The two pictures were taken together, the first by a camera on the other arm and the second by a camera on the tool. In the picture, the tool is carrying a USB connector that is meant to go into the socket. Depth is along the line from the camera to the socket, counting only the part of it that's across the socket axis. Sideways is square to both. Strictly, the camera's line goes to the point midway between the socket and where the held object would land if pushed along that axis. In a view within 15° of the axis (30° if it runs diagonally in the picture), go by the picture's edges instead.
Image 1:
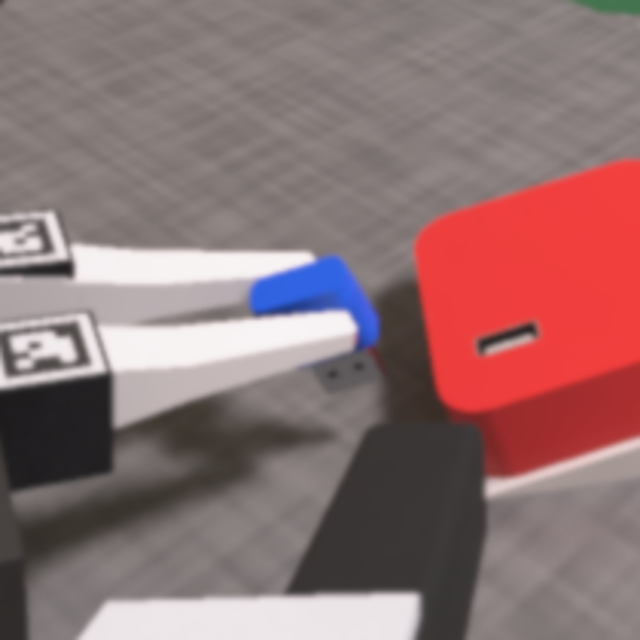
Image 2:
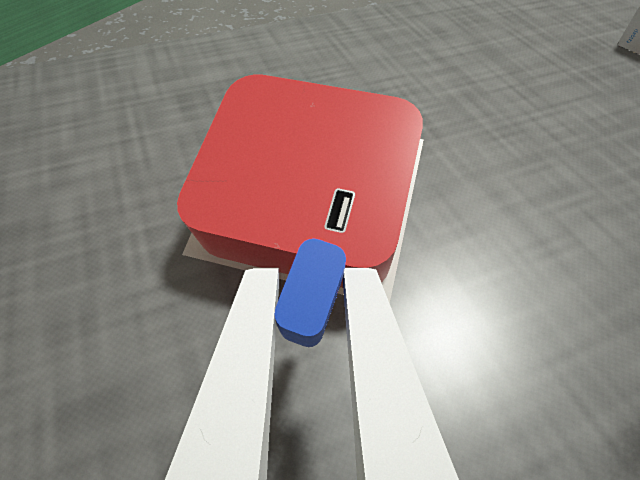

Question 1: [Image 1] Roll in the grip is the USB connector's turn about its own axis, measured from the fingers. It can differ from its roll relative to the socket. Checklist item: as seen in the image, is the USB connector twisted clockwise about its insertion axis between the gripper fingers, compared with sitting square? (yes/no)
Yes
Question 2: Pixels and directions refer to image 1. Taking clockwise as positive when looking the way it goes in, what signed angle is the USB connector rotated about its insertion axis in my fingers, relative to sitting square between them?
20°
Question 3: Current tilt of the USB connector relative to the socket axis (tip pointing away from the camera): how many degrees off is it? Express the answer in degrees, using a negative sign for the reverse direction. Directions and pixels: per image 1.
4
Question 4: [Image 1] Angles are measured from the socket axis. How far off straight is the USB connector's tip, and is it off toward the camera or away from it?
4°, away from the camera
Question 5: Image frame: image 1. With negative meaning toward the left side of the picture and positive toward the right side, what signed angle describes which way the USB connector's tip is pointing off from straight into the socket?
+4°
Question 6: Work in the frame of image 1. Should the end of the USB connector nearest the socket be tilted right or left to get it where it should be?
left
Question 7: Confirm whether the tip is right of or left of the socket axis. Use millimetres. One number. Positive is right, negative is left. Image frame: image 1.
-30
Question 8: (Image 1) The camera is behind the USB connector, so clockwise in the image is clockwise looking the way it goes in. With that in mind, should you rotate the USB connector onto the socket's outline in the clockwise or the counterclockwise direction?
Rotate it in the counterclockwise direction.
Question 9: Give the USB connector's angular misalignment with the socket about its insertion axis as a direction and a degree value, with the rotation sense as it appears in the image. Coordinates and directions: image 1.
clockwise 5 deg
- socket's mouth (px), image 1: (507, 338)
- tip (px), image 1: (356, 379)
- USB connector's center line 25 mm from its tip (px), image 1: (305, 297)
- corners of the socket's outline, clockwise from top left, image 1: (475, 339), (534, 321), (538, 337), (479, 356)
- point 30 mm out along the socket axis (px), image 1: (465, 226)
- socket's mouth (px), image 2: (340, 210)
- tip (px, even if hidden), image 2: (311, 312)
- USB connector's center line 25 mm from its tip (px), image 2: (311, 290)
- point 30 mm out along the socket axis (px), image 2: (339, 145)
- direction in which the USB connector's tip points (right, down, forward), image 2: [-0.01, 0.34, 0.94]
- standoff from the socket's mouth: 2 mm
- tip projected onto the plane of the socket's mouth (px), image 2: (311, 314)
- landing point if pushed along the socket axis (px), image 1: (360, 386)
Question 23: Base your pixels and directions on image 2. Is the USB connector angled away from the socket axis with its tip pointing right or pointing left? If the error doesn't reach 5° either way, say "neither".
neither
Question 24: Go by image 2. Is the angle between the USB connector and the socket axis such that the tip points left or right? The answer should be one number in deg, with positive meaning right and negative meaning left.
-3
